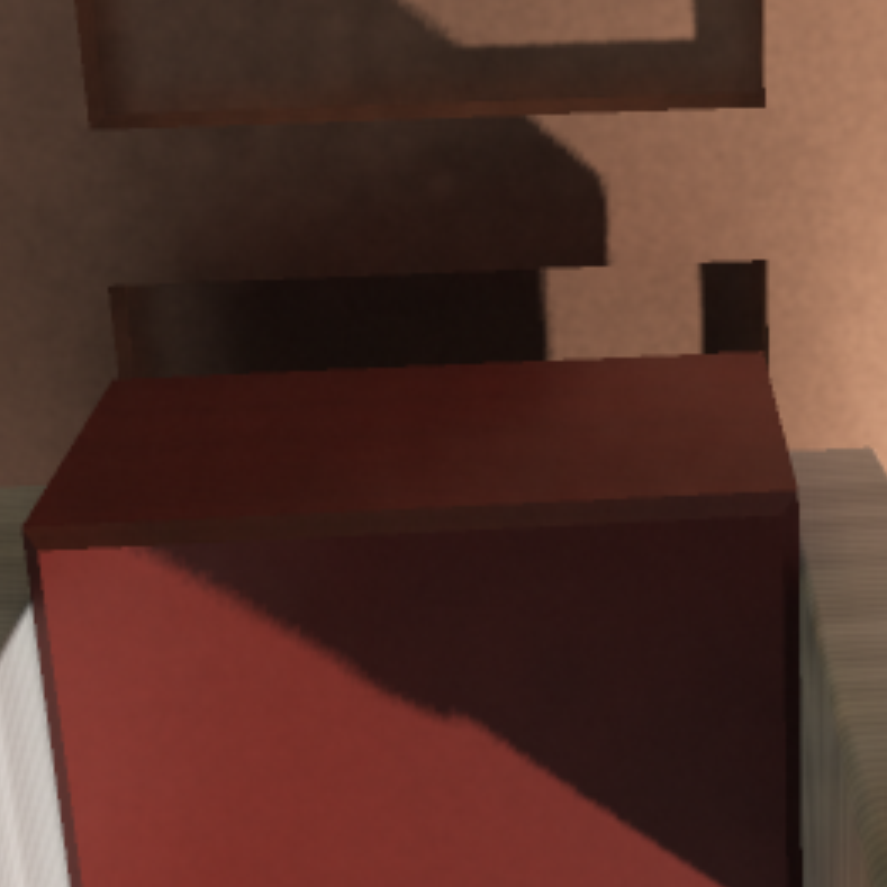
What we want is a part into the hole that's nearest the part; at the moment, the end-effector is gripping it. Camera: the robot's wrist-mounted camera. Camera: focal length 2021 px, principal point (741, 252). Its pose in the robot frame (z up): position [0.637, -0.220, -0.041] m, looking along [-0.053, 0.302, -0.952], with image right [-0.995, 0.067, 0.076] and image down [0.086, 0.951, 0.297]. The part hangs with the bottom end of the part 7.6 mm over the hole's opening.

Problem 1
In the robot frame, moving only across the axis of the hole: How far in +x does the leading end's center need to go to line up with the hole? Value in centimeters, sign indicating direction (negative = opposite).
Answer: 0.03

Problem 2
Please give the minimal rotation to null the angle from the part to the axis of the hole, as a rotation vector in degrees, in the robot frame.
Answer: [0, 0, 0]

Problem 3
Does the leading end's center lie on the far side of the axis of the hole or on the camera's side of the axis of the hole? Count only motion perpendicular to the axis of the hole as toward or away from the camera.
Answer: far side

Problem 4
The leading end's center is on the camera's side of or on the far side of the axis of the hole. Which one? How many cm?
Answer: far side, 0.12 cm

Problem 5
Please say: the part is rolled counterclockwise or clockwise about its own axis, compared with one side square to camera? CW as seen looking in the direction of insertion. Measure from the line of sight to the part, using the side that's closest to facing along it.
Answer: counterclockwise

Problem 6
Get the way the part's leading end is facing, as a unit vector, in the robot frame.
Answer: [0.00, 0.00, -1.00]

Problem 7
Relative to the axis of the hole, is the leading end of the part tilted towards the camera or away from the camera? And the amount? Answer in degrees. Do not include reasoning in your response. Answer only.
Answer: 0°

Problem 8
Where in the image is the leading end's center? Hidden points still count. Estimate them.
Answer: (457, 584)

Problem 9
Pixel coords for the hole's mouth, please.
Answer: (456, 510)

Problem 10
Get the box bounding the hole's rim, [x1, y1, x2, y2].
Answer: [107, 259, 773, 747]

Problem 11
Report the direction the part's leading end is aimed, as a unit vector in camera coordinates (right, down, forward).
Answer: [-0.08, -0.30, 0.95]

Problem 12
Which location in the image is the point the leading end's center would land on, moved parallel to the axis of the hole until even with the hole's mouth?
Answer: (464, 529)

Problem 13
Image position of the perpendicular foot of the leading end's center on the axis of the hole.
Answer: (448, 565)
